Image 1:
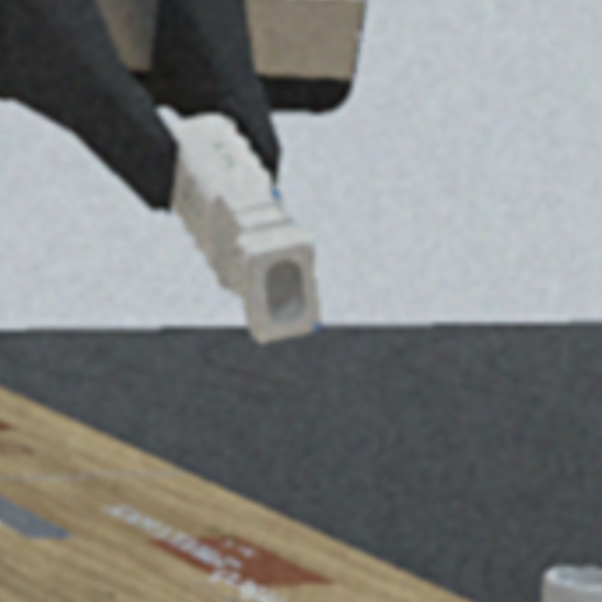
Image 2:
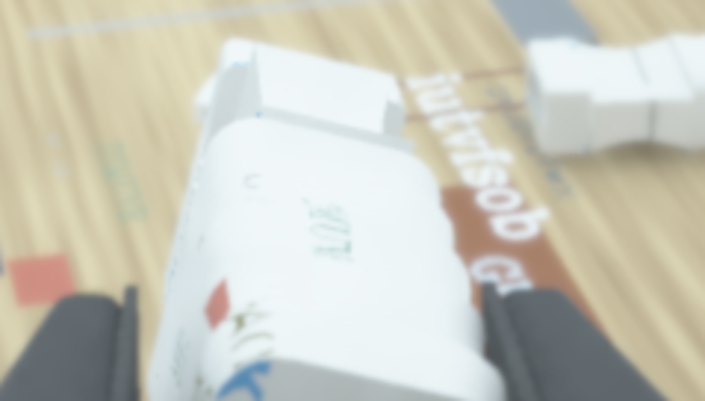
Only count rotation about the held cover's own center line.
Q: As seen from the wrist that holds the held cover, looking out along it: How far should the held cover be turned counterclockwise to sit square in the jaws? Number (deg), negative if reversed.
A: 15
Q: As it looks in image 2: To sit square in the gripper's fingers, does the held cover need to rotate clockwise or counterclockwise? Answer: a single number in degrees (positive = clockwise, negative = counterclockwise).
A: -15
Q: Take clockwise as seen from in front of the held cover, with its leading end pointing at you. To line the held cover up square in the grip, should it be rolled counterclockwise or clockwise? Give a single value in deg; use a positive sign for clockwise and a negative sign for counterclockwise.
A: 15
